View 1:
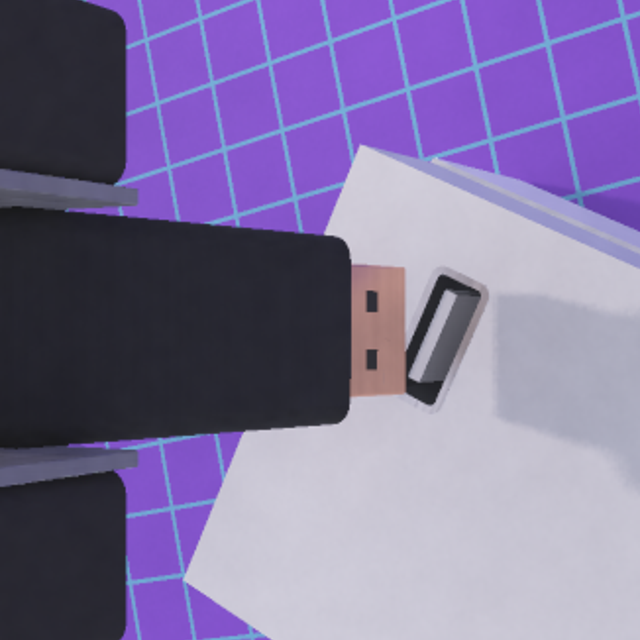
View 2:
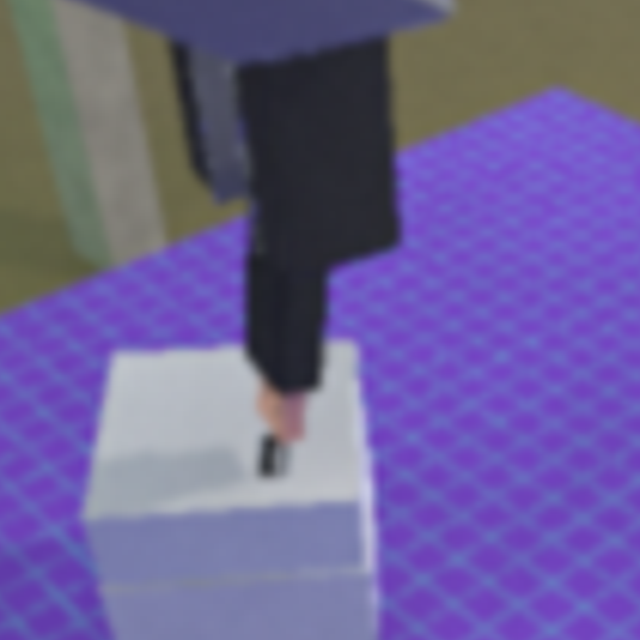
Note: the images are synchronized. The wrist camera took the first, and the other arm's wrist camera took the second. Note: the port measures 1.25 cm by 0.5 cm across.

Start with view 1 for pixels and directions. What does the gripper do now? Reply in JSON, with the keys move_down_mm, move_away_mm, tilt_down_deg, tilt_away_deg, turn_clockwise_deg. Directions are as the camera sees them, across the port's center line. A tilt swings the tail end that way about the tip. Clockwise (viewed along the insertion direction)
{"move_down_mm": 1.0, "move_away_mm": -1.9, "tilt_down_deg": 0, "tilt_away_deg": -9, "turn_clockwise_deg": 25}
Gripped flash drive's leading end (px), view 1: [387, 330]
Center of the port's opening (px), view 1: [436, 340]
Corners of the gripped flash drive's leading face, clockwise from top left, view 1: [368, 268], [407, 267], [406, 394], [367, 393]
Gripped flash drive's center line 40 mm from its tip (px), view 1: [73, 328]
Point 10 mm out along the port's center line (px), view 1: [393, 341]
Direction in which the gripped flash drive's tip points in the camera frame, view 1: [0.65, 0.01, 0.76]
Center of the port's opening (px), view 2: [273, 455]
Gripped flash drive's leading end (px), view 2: [280, 425]
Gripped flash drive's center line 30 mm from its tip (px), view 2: [286, 286]
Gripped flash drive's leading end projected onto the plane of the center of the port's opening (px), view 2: [285, 454]
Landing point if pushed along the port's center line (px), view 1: [418, 330]
